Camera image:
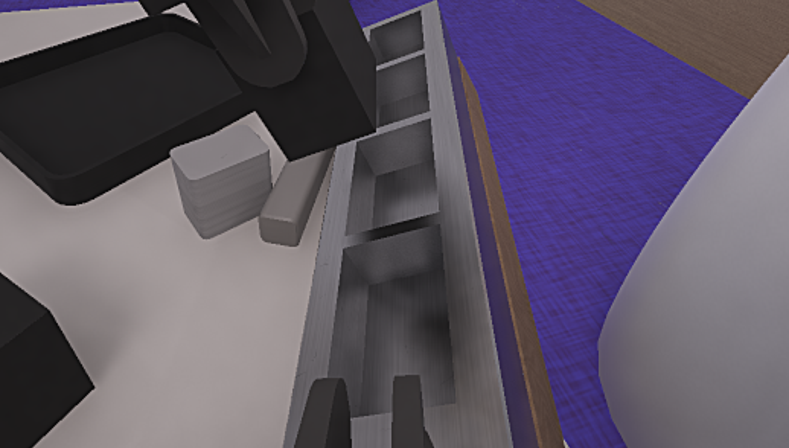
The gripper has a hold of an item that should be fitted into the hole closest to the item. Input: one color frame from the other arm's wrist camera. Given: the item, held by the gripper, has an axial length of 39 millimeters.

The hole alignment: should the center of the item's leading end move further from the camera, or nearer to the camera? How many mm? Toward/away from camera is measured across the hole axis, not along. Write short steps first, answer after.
Leading end at (337, 106), hole at (391, 171)
Gap along the axis ≈ 24.0 mm
Pushed straight in, it lands at (366, 159)
Its miss has a component of 23.2 px further from the camera
Scale that way ≈ 1.66 px/mm
Offset = 23.2 / 1.66 = 14.0 mm
Final answer: nearer, 14.0 mm
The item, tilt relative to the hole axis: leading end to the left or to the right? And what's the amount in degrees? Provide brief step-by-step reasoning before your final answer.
Leading end at (337, 106)
20 mm back along its center line: (309, 55)
If it were straight, that would be at (309, 55)
The difference has a component of 0.0 px to the right
At about 3.22 px/mm, that's 0.0 / 3.22 = 0.0 mm
Its rear end leans asin(0.0 / 20) = 0° that way
Final answer: 0 deg
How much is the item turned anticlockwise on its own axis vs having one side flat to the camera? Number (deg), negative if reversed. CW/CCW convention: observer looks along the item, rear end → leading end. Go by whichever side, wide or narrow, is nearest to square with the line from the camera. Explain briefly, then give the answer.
Across its leading end, its midline runs from (299, 120) to (376, 92)
Square to the camera, that would run from (299, 126) to (374, 86)
So it's rolled about 18° clockwise
Final answer: -18
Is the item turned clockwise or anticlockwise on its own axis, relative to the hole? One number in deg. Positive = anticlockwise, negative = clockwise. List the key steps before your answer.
Across its leading end, its midline runs from (299, 120) to (376, 92)
Matched to the hole, that would run from (299, 119) to (376, 92)
So it's rolled about 2° anticlockwise
Final answer: 2
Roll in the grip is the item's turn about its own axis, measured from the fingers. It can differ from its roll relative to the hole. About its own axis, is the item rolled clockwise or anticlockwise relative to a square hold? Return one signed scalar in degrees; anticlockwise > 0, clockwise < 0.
2
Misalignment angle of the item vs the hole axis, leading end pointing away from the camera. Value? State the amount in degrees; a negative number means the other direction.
0
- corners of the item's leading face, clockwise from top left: (307, 86), (376, 60), (376, 132), (289, 162)
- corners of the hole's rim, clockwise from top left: (356, 141), (430, 118), (439, 211), (344, 236)
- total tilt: 0 deg
